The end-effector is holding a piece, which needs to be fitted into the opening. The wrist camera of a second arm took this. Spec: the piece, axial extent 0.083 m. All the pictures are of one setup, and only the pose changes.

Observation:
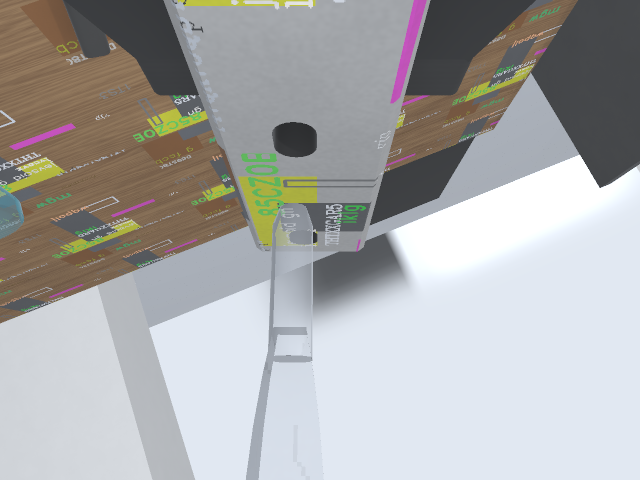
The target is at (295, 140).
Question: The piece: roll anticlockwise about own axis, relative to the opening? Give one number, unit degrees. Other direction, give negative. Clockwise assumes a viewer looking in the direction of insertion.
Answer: 0.0
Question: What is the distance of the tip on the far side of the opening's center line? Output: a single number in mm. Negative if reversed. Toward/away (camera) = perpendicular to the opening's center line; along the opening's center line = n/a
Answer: 0.0
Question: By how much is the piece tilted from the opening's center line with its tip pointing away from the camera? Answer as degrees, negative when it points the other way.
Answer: 0.2
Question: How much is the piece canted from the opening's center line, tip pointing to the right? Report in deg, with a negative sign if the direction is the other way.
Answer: 0.1

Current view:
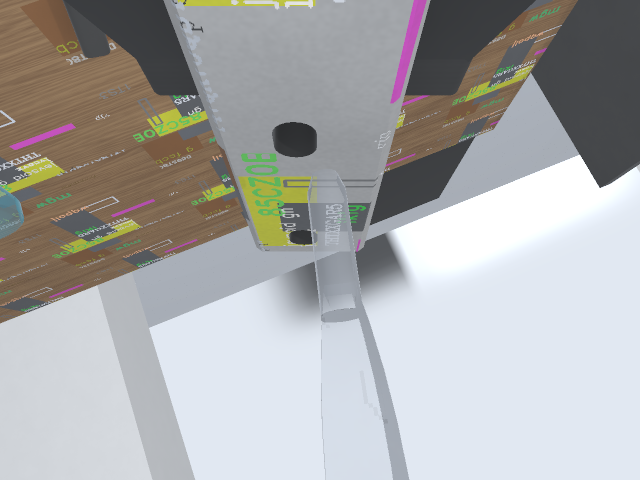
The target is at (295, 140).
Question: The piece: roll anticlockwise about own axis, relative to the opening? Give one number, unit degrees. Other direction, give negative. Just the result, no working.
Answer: 0.0
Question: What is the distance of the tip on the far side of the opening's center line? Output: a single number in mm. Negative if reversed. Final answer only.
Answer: 0.6
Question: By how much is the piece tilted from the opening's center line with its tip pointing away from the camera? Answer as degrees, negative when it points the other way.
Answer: 0.6
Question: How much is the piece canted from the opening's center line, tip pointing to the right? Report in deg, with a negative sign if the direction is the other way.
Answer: -6.4

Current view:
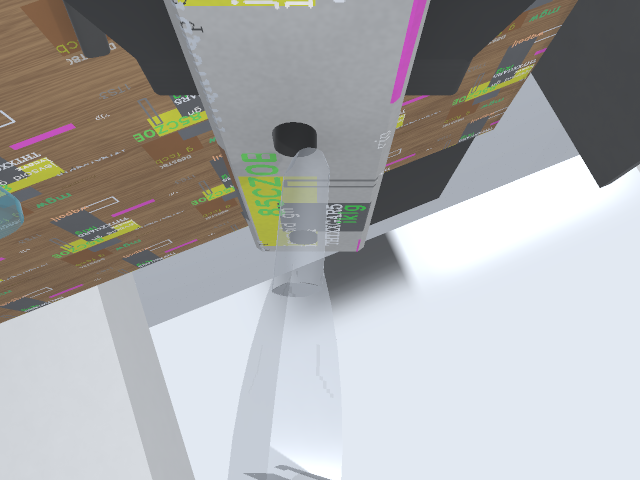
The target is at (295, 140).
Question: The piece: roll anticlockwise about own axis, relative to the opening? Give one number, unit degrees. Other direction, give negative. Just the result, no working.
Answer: -25.9
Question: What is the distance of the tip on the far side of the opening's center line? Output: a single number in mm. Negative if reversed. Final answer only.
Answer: 0.8
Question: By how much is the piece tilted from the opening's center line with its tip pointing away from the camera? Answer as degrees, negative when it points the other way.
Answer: 0.2
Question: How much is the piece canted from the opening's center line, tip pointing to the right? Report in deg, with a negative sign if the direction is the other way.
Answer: 3.8

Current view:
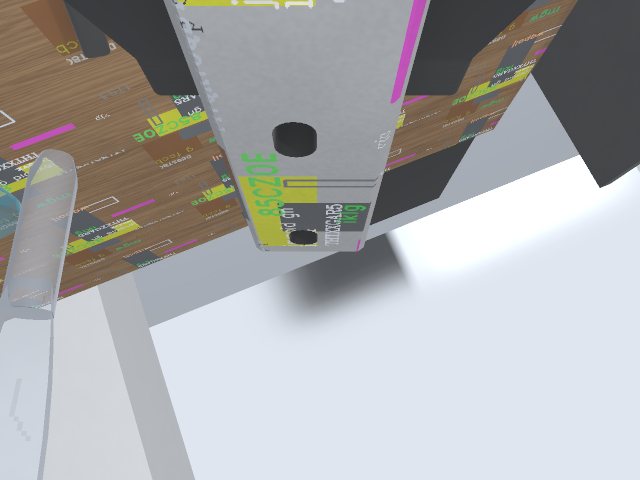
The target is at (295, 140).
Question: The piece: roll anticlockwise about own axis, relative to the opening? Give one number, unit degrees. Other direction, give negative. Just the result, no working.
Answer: -25.1
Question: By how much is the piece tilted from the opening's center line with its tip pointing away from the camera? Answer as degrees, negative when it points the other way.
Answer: 0.0
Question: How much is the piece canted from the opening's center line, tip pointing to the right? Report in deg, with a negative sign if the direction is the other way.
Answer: 0.0

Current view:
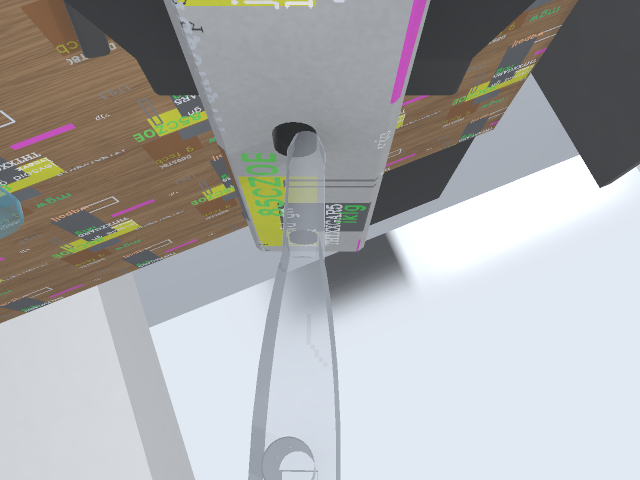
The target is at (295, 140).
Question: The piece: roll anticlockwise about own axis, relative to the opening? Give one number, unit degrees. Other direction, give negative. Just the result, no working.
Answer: 0.0
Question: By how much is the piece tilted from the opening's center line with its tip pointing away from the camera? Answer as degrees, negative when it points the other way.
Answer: 7.0
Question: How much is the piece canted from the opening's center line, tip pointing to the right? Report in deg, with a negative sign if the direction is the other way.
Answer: 1.0

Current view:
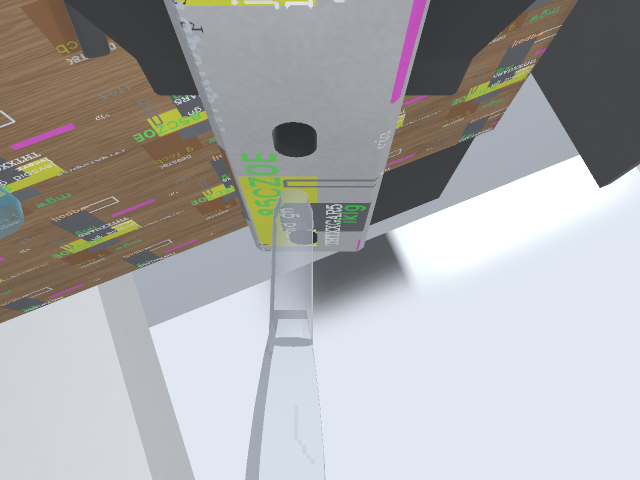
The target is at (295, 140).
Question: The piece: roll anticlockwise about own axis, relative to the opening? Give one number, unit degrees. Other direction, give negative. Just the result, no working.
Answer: 0.0
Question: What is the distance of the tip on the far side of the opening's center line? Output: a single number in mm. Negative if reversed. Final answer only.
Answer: 0.0
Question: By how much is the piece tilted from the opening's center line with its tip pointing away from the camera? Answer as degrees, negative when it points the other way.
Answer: 0.0
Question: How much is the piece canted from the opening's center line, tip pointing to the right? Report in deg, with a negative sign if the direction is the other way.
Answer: 0.0

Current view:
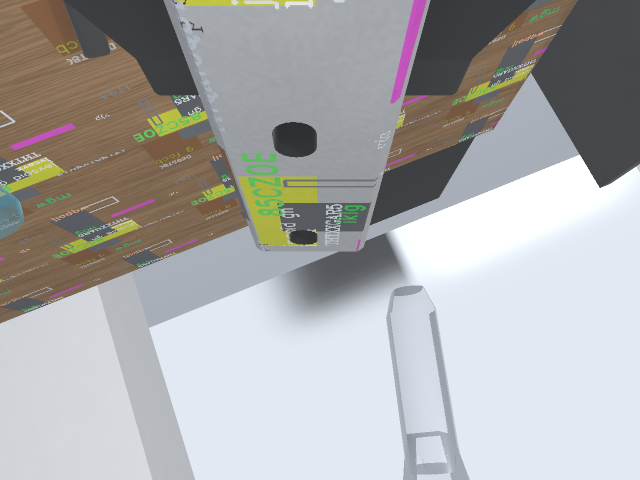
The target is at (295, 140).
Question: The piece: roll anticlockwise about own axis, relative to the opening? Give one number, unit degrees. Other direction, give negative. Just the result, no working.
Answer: 0.0
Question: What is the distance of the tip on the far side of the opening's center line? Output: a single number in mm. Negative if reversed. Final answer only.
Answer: -2.6
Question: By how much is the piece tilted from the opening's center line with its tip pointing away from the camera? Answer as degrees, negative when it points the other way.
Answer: -1.6
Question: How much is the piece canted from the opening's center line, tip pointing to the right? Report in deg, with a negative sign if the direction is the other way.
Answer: -5.1

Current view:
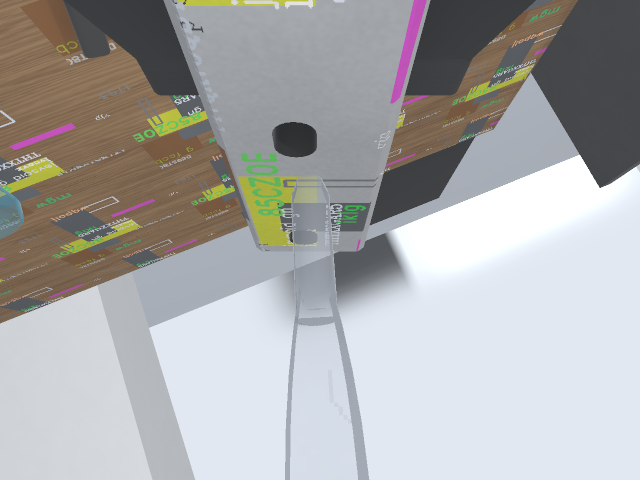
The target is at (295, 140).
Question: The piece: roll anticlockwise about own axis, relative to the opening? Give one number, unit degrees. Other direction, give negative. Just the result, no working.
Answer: -1.0
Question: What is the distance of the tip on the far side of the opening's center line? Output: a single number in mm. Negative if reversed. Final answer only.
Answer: 1.9
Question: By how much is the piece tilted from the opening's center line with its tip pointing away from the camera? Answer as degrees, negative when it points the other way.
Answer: 4.2
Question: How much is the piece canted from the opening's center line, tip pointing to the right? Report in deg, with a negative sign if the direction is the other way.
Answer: -3.0
